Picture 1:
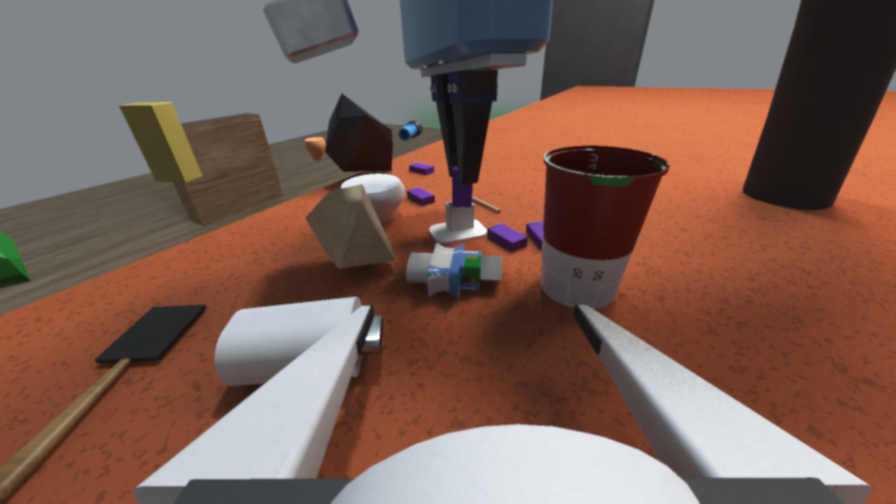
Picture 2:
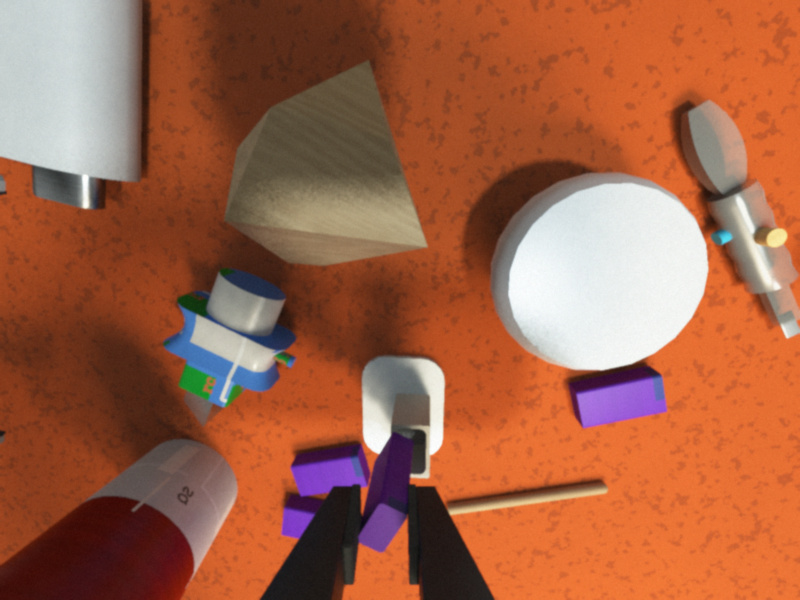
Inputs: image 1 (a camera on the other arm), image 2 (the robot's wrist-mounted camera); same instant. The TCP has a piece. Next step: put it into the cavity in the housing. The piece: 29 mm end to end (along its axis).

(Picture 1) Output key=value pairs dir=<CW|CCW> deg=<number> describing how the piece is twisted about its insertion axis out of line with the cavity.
dir=CW deg=27
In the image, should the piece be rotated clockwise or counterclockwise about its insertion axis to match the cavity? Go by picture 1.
counterclockwise
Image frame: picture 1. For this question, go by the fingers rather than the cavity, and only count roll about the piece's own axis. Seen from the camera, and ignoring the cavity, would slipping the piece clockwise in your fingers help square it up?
No
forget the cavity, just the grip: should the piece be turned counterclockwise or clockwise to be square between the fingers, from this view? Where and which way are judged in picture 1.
counterclockwise
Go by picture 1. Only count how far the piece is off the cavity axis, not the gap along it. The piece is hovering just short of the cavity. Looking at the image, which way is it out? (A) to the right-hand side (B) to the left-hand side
A
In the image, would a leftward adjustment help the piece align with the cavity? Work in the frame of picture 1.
Yes
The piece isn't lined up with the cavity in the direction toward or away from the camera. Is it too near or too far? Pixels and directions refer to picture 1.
Too near
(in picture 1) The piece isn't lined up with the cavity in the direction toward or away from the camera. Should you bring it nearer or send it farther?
Farther
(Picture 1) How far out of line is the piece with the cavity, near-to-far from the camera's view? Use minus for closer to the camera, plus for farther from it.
-5.3 mm
